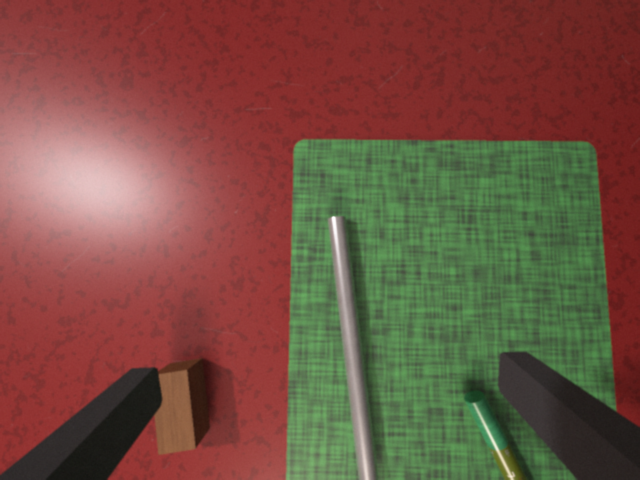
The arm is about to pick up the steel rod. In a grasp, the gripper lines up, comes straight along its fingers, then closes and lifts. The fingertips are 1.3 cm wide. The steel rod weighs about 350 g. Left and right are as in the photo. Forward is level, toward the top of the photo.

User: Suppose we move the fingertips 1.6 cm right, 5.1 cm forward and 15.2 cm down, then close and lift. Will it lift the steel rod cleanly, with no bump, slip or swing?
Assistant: No

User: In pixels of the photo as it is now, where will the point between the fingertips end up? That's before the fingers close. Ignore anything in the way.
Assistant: (343, 243)
